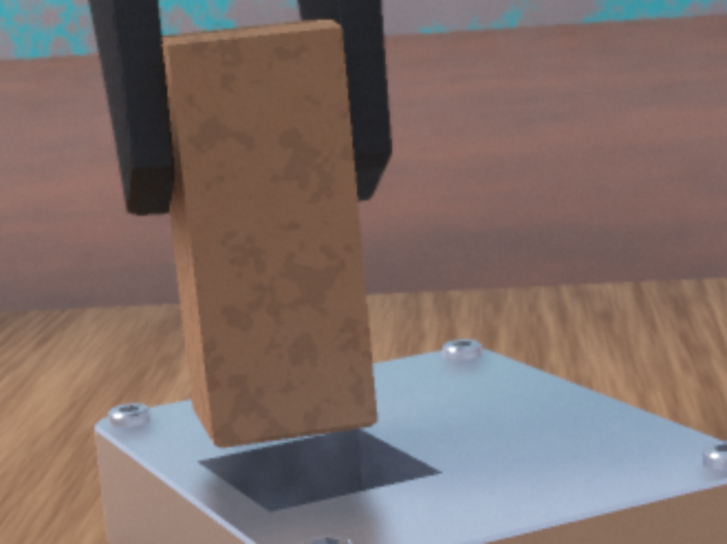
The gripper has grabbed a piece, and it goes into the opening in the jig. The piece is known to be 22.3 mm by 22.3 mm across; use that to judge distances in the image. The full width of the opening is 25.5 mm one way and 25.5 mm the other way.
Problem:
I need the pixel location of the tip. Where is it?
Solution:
(282, 421)
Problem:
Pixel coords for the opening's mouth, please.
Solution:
(316, 467)
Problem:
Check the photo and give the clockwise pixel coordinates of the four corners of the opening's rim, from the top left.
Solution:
(196, 461), (357, 427), (443, 472), (269, 512)
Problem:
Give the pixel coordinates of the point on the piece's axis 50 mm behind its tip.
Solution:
(244, 56)
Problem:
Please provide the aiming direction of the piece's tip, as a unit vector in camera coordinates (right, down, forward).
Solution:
[0.10, 0.97, 0.24]
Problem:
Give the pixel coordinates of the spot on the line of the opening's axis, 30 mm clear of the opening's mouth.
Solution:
(300, 252)
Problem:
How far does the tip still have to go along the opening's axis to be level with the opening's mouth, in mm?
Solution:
5.4 mm
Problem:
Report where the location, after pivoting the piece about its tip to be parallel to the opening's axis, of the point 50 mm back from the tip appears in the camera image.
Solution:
(253, 56)
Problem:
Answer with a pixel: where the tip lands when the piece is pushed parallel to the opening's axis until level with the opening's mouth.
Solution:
(285, 458)
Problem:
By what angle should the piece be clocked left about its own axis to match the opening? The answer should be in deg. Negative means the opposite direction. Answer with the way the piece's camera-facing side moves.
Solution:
-14
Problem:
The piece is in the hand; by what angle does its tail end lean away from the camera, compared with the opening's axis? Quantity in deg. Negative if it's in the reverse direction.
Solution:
3
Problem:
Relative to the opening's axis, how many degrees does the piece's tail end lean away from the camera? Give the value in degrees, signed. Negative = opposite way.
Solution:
3
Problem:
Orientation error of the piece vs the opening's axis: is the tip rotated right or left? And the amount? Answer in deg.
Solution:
right, 1°
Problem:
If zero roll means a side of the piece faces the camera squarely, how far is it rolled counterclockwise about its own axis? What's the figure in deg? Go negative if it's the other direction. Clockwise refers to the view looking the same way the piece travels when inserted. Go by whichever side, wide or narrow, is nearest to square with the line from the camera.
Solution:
9
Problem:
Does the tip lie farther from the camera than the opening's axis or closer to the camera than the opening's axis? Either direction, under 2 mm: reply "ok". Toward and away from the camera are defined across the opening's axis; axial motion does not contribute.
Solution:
farther
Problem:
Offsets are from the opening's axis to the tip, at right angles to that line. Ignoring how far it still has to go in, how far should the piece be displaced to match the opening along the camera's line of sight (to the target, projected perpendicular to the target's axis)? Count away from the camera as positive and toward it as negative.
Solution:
-5.0 mm
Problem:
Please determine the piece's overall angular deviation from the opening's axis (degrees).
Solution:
4°
